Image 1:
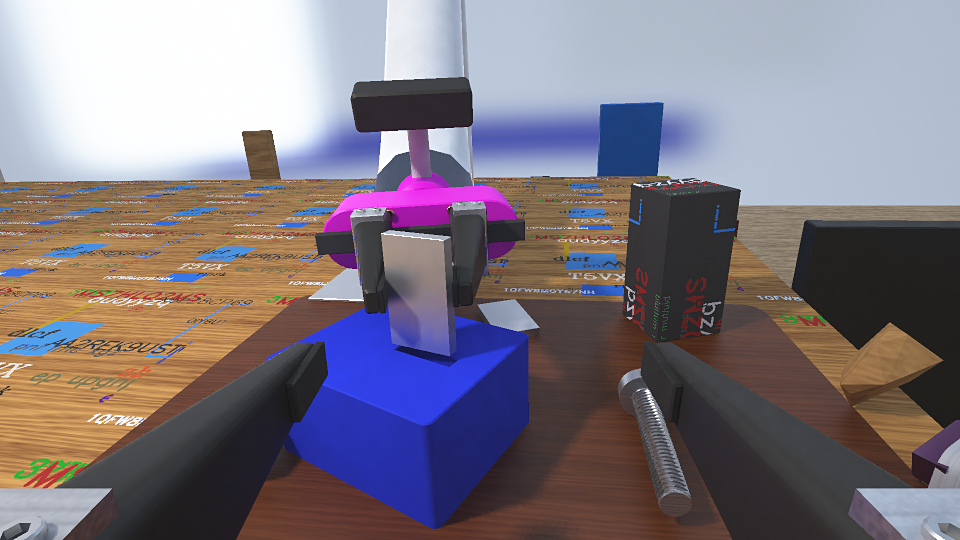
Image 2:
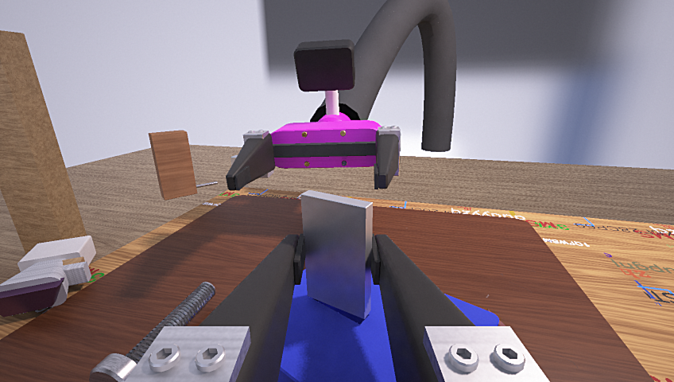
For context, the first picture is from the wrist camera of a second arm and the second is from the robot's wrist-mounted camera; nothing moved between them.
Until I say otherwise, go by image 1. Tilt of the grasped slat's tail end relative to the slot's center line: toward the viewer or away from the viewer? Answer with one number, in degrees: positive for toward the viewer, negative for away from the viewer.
-1
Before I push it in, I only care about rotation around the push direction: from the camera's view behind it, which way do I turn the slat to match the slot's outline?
Clockwise
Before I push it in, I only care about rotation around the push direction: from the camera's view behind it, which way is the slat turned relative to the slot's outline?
Counterclockwise
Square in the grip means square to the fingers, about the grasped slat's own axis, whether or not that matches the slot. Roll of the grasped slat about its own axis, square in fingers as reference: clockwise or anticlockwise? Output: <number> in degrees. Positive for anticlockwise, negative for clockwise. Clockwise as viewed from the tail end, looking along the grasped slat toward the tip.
-31
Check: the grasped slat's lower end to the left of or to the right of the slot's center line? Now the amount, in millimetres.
0.5 mm left
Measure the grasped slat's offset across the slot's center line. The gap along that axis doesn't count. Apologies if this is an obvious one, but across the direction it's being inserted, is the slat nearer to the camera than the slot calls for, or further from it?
further
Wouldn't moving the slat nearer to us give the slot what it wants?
Yes
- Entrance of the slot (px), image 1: (425, 354)
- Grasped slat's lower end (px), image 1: (423, 347)
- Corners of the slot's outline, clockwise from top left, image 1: (394, 349), (404, 343), (457, 359), (448, 366)
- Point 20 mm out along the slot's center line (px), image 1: (421, 311)
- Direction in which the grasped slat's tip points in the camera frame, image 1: [0.03, 0.94, 0.34]
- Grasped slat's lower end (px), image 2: (337, 303)
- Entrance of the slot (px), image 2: (336, 304)
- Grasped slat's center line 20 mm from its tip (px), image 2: (336, 264)
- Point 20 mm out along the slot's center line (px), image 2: (336, 265)
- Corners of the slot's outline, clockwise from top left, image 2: (307, 295), (316, 288), (367, 315), (359, 323)
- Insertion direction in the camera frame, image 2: [0.01, 0.94, 0.33]
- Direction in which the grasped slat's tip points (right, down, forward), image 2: [0.02, 0.94, 0.34]
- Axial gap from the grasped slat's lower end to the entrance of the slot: 2.4 mm
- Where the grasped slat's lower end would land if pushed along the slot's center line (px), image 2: (337, 307)
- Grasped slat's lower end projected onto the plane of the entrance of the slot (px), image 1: (424, 352)
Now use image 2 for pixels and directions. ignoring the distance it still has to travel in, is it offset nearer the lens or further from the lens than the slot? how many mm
nearer the lens, 2.0 mm
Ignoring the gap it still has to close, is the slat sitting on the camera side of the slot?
Yes
